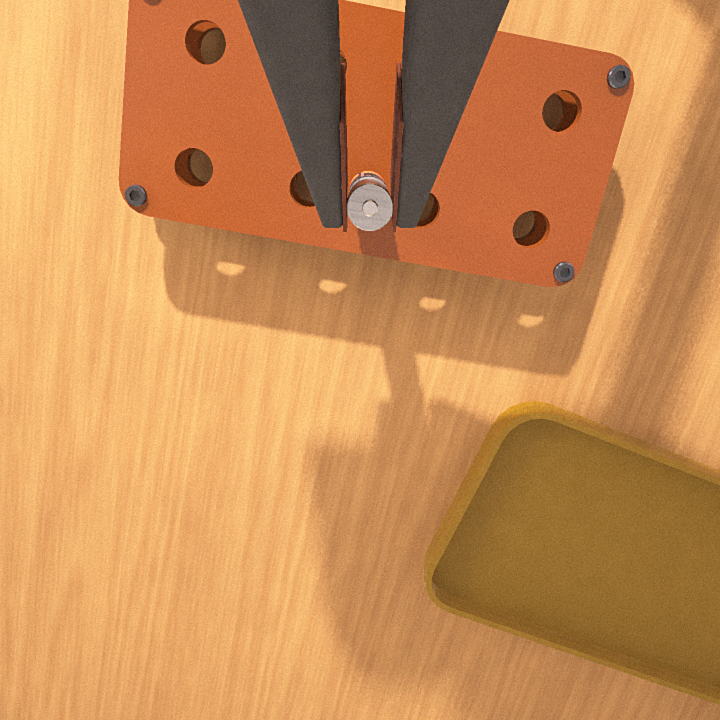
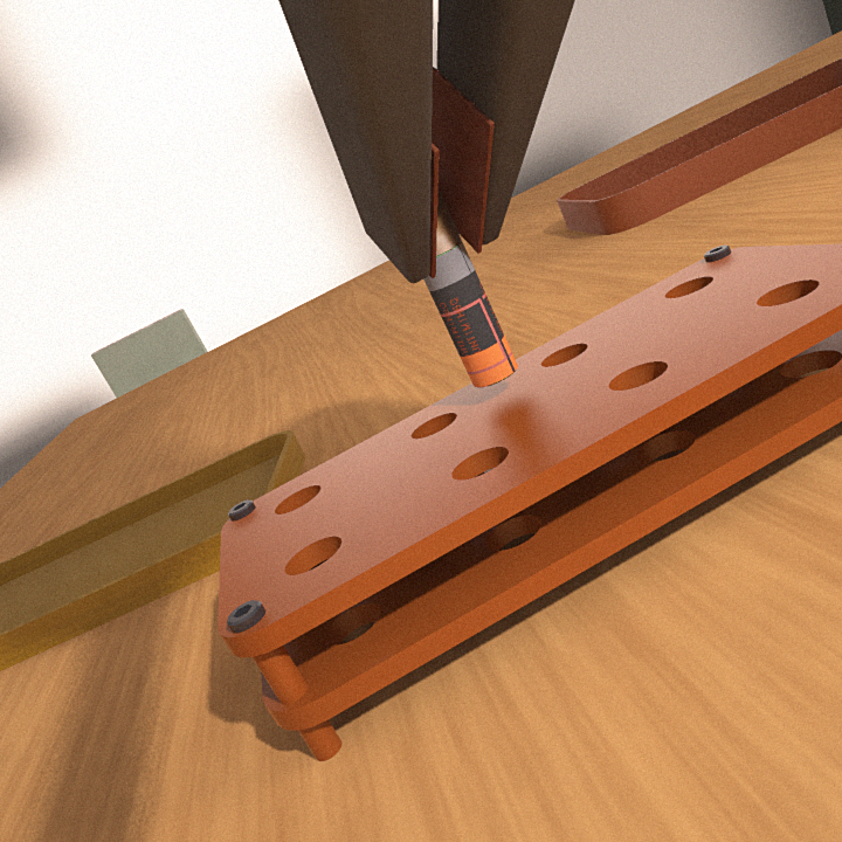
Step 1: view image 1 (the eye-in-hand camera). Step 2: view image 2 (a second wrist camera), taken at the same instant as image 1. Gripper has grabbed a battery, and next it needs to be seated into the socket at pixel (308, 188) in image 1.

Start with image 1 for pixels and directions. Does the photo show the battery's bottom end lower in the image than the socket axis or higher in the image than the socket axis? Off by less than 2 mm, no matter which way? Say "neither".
neither

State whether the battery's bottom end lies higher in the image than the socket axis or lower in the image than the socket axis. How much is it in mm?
0.1 mm higher
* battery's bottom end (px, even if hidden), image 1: [367, 189]
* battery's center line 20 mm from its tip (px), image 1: [368, 196]
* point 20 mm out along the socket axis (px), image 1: [302, 195]
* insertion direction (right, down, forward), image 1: [0.00, -0.33, 0.94]
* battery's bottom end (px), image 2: [496, 376]
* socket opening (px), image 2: [564, 355]
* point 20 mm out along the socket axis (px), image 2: [529, 273]
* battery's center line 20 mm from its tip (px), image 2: [457, 293]
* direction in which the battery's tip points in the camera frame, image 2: [0.43, 0.86, 0.28]
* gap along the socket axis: 3.9 mm
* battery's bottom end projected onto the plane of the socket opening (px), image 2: [503, 392]
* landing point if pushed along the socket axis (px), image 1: [367, 188]

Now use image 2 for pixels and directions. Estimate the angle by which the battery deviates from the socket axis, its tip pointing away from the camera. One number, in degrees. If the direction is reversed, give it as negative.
0
